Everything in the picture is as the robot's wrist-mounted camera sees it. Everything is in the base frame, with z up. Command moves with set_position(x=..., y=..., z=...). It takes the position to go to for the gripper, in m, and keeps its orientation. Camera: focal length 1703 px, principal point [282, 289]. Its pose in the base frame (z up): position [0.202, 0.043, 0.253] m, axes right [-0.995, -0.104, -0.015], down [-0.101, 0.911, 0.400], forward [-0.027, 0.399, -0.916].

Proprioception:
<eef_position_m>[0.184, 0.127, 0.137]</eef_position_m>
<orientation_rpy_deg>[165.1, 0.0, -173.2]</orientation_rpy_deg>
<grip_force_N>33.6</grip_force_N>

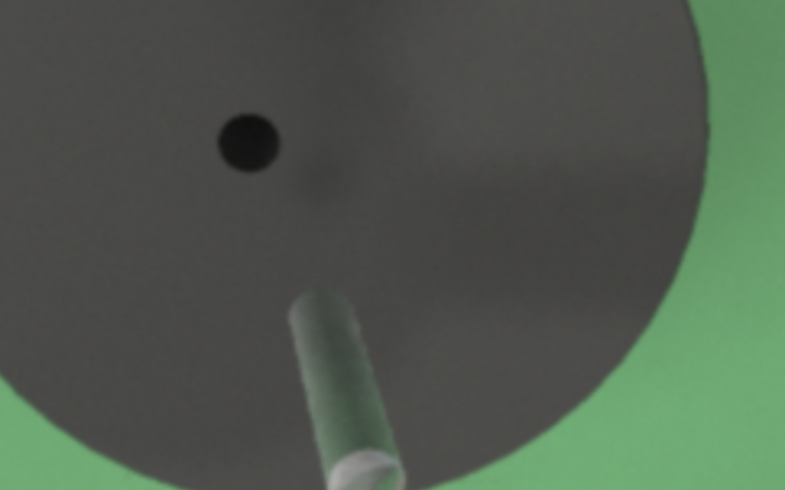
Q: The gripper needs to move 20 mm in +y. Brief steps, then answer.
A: Now at [0.184, 0.127, 0.137]
Move by [0.000, 0.020, 0.000]
x: 0.184 + 0.000 = 0.184
y: 0.127 + 0.020 = 0.147
z: 0.137 + 0.000 = 0.137
So: set_position(x=0.184, y=0.147, z=0.137)

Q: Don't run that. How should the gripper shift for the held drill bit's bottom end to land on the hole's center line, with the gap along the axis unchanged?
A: set_position(x=0.194, y=0.115, z=0.137)

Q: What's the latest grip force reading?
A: 33.6 N
